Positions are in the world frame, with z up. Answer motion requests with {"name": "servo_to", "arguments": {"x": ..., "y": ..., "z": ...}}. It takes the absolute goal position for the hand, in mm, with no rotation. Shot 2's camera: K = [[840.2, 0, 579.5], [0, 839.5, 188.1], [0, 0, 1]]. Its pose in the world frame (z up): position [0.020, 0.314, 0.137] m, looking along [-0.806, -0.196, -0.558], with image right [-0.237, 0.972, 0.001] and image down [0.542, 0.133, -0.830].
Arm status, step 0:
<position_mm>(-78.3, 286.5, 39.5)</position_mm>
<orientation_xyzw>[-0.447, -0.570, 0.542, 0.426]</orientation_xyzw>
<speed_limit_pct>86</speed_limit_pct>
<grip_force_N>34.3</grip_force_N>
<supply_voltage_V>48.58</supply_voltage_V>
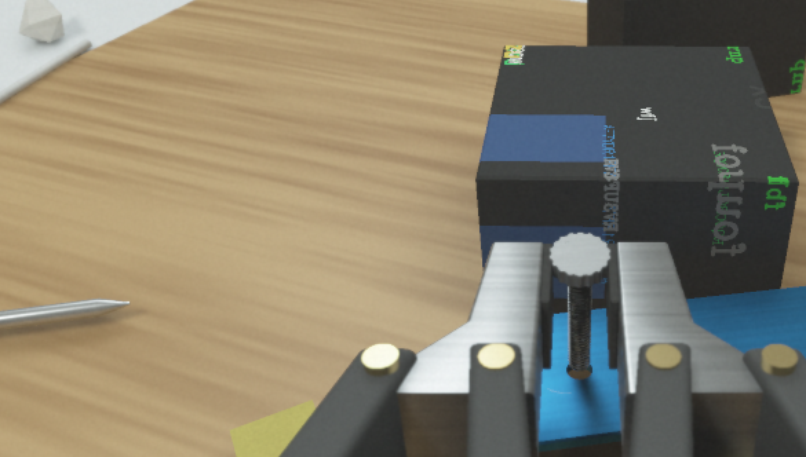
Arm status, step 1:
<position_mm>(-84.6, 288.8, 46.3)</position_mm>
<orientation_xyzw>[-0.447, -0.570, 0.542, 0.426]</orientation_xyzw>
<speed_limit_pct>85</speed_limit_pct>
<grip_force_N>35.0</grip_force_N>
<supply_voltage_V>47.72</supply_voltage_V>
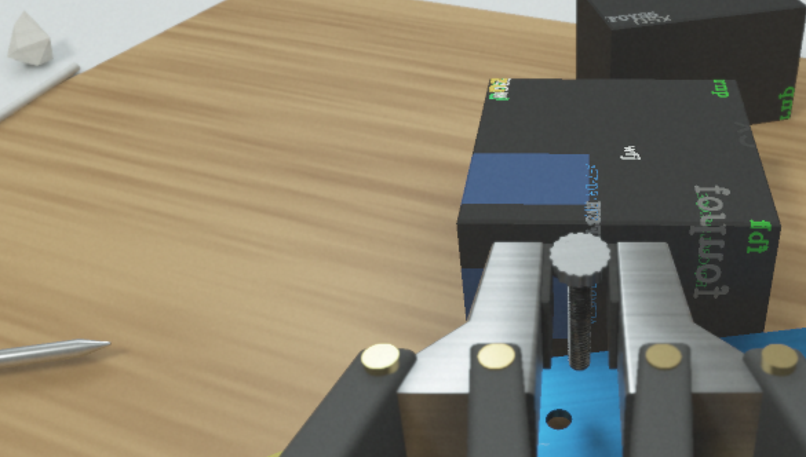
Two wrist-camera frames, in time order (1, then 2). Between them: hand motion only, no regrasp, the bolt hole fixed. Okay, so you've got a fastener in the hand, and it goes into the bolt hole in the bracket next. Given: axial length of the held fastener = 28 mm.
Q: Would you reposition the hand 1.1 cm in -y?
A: {"name": "servo_to", "arguments": {"x": -84.6, "y": 277.8, "z": 46.3}}
